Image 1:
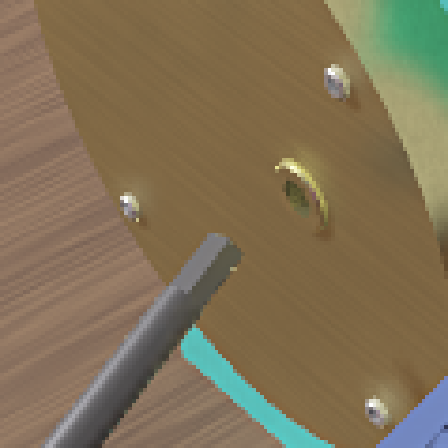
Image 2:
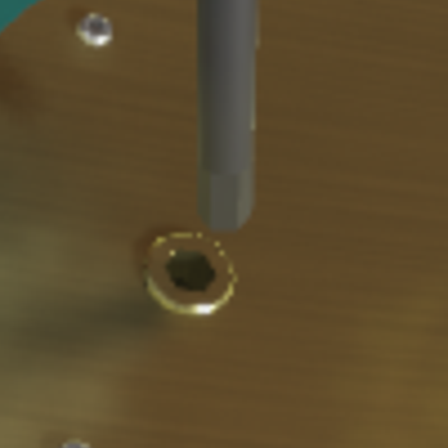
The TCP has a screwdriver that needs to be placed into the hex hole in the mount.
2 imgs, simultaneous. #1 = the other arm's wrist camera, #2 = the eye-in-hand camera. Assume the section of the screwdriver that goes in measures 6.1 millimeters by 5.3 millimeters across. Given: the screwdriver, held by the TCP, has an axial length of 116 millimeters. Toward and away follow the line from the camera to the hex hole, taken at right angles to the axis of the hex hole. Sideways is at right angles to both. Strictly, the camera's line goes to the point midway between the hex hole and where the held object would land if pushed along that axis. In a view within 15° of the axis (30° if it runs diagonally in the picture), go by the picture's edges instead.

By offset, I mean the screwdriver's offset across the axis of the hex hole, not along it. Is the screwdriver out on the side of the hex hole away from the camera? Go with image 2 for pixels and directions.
Yes
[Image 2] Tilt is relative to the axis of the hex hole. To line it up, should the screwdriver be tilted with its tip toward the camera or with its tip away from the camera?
Tilt it 2° with its tip away from the camera.
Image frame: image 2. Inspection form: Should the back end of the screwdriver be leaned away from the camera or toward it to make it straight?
The back end should be leaned 2° toward the camera.
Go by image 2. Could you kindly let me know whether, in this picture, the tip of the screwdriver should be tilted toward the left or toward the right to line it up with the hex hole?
The tip should be tilted toward the left.
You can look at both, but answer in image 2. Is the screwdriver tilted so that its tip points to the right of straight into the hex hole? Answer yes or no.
yes
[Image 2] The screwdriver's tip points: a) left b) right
b
